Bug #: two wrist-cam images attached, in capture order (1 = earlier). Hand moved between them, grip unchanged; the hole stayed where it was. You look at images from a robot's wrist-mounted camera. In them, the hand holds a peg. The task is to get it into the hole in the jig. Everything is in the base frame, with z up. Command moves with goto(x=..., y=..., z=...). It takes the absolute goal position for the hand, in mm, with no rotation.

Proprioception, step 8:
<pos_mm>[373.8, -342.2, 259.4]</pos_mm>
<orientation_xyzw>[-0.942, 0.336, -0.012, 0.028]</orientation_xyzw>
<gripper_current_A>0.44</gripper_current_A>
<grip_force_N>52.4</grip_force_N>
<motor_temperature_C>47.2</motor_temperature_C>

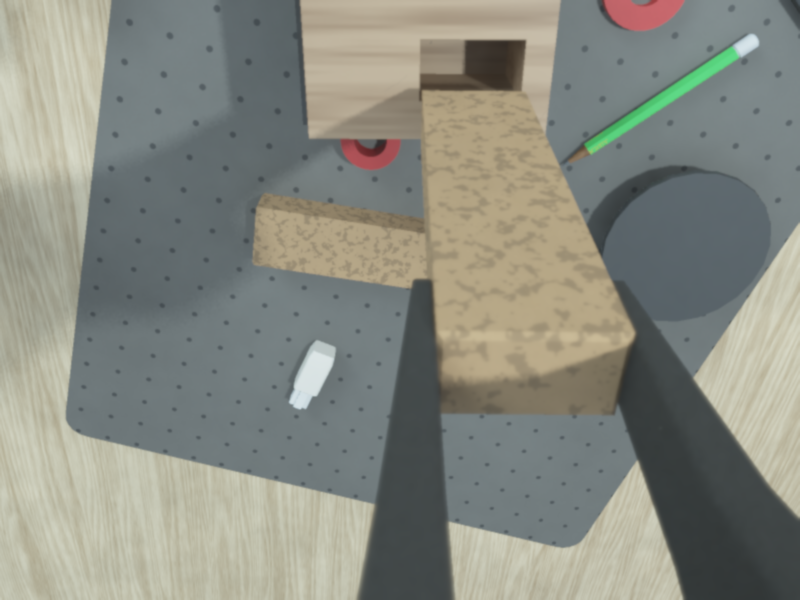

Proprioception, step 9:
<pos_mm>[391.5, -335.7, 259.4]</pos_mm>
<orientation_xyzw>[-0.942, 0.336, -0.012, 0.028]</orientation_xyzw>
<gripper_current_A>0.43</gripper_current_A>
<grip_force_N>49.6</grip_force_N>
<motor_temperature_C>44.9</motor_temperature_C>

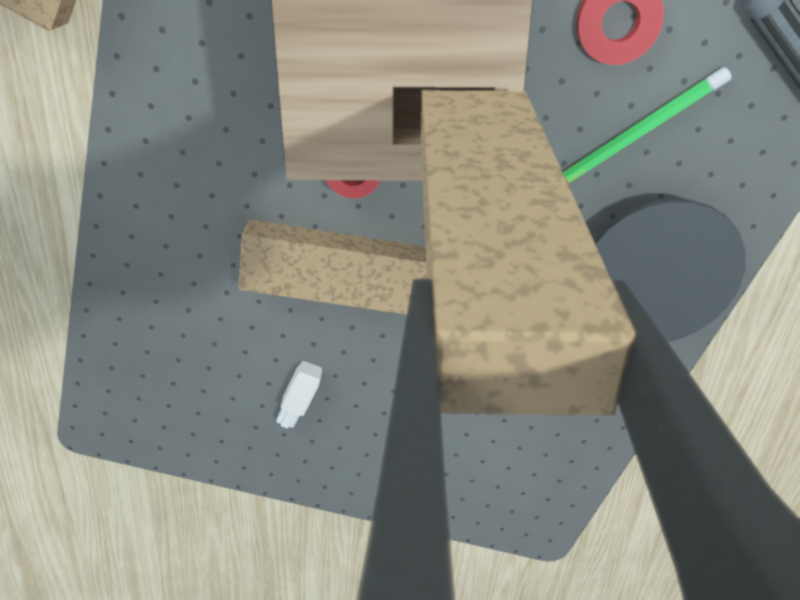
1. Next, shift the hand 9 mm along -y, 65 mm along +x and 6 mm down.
goto(x=456.5, y=-344.7, z=253.4)
